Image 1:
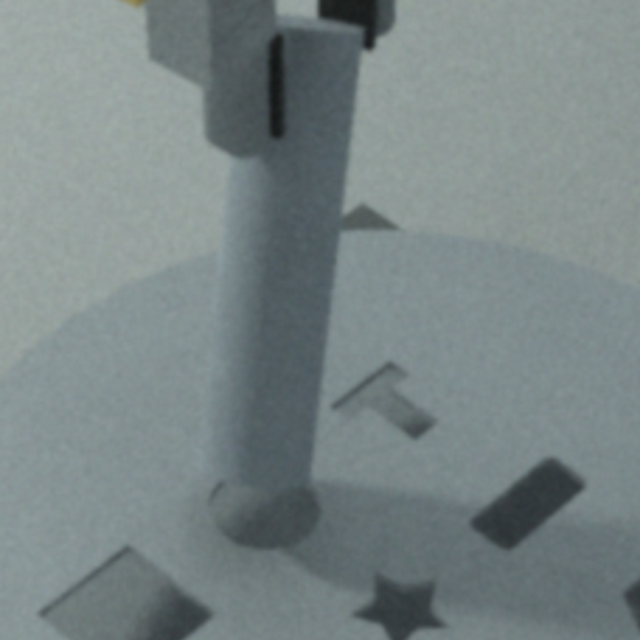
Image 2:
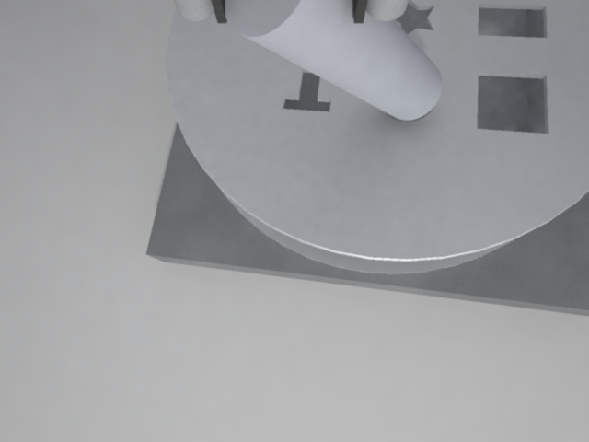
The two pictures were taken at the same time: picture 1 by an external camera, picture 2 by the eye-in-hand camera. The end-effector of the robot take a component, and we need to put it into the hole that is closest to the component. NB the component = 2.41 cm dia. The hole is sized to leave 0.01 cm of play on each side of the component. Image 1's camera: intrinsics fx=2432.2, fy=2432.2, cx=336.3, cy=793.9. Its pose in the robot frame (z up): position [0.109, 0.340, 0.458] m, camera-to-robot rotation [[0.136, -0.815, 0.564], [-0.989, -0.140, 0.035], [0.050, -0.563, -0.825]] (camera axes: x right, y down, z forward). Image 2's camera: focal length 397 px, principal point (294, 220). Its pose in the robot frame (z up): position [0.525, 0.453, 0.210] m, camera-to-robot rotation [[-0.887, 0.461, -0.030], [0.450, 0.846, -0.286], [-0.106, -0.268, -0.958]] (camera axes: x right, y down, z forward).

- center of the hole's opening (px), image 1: (265, 506)
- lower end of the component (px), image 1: (254, 472)
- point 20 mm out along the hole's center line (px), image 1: (267, 443)
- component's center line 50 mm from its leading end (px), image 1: (280, 237)
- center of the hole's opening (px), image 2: (407, 95)
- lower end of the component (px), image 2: (411, 89)
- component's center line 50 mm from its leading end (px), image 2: (355, 46)
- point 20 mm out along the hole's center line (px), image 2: (415, 64)
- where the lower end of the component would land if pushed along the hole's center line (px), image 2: (407, 101)
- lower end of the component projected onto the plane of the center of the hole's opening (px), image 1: (253, 499)
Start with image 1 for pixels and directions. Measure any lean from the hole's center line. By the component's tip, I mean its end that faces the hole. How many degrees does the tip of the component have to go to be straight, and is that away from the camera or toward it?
32°, away from the camera
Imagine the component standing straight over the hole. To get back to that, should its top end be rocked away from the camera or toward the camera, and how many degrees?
Toward the camera, 32 degrees.
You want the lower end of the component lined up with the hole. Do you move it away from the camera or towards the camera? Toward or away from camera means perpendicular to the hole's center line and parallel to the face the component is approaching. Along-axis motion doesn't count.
towards
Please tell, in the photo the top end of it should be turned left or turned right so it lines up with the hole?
left
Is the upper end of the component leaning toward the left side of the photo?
No
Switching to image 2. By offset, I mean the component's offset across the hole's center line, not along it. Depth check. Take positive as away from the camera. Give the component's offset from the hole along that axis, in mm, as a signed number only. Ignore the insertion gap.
-3.0
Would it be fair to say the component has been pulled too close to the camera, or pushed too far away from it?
pulled
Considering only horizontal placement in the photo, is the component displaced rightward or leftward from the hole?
It's displaced rightward.
